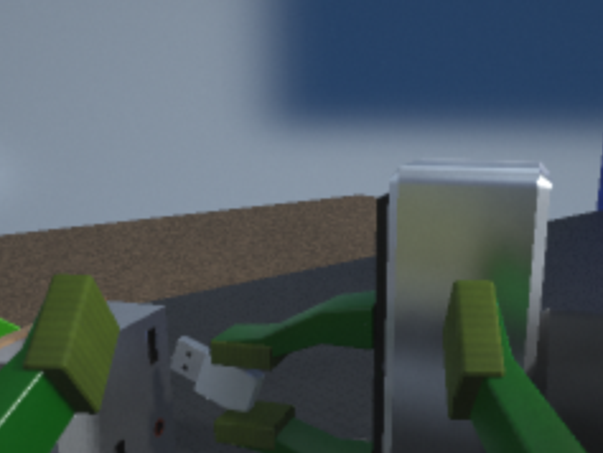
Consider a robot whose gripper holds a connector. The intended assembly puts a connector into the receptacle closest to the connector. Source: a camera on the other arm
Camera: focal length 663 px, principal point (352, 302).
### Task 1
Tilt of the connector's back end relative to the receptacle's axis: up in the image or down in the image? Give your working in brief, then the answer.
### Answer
Tip at (176, 351)
30 mm back along its center line: (251, 391)
If it were straight, that would be at (257, 360)
The difference has a component of 31.9 px down in the image
At about 3.01 px/mm, that's 31.9 / 3.01 = 10.6 mm
Its back end leans asin(10.6 / 30) = 21° that way, so its tip points up in the image
=> Down
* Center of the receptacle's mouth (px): (152, 346)
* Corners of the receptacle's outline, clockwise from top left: (147, 331), (155, 326), (157, 360), (149, 365)
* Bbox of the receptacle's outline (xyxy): [147, 326, 157, 365]
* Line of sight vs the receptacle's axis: 60°
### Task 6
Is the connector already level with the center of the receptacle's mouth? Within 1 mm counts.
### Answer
No
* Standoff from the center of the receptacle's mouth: 10.8 mm
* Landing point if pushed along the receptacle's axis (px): (148, 348)
